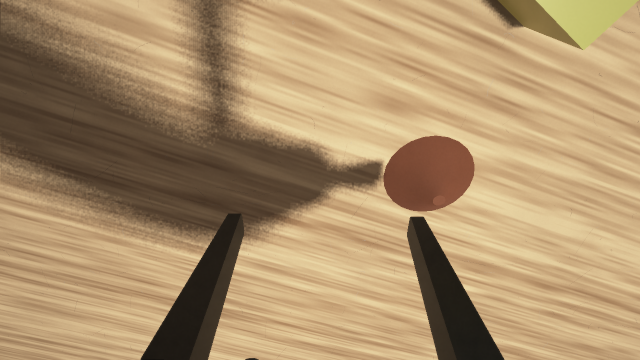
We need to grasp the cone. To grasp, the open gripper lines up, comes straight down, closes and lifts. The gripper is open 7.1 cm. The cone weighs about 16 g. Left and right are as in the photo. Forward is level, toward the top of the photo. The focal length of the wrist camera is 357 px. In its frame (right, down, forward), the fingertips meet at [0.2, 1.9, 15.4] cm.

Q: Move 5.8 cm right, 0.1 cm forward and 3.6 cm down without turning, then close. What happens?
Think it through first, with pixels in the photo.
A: Open fingertips: [370, 177] and [510, 179]
Their height above the table: 1.5 cm
Way in: clear.
The fingers overlap it by 0.8 cm from their tips.
They meet a corner or a slope.
That's too steep for friction to hold.
Answer: It slips out of the fingers as they lift.

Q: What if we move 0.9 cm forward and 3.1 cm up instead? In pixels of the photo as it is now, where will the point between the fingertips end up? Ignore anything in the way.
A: [324, 263]

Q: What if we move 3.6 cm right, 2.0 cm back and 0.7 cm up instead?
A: [407, 271]
